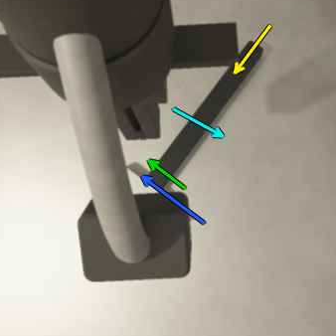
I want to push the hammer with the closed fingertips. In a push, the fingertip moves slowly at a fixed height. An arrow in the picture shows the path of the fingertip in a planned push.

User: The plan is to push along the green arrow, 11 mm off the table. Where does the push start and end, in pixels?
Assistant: From (184, 187) to (149, 161)

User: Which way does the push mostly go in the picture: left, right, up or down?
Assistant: left

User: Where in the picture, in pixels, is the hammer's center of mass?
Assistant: (151, 182)

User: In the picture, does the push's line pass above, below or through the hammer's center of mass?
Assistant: Above it

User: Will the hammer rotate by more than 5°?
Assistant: Yes
